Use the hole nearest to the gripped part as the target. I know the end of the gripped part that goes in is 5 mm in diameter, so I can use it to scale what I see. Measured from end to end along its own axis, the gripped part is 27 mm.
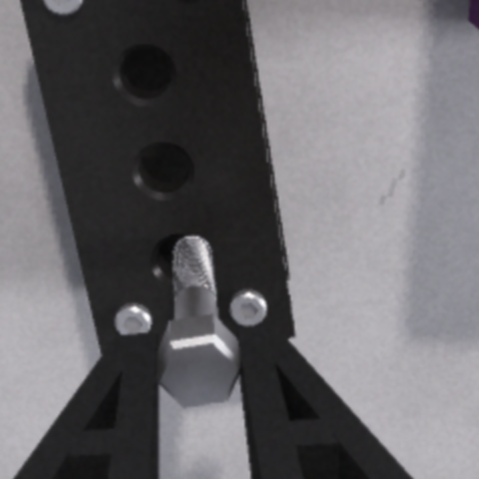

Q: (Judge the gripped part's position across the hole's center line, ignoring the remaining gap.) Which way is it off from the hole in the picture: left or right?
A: Right
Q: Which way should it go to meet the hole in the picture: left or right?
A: Left
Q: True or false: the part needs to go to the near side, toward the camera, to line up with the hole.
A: False
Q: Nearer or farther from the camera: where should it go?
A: farther
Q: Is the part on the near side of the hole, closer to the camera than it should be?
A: Yes
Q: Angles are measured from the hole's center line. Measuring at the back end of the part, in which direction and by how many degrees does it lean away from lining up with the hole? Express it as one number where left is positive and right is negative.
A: -5°
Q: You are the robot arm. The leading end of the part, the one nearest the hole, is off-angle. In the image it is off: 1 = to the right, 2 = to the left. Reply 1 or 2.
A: 2
